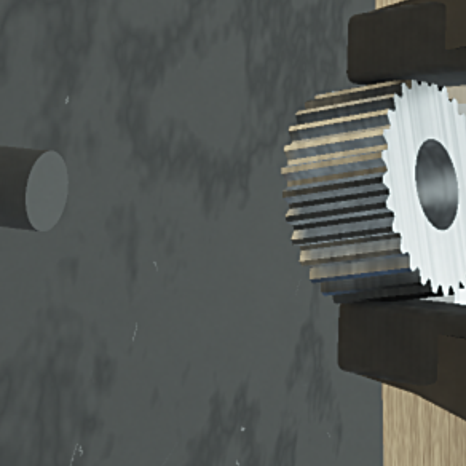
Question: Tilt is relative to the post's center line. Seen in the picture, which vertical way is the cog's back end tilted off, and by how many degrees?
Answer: Up, 12°

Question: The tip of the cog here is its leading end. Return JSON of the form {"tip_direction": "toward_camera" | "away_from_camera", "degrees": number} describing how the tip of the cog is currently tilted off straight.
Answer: {"tip_direction": "away_from_camera", "degrees": 12}

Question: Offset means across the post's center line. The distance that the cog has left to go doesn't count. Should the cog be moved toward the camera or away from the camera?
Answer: toward the camera

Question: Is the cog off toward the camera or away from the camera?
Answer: away from the camera

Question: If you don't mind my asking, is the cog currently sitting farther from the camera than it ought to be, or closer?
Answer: farther

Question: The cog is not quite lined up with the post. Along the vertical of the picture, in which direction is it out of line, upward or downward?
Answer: Upward
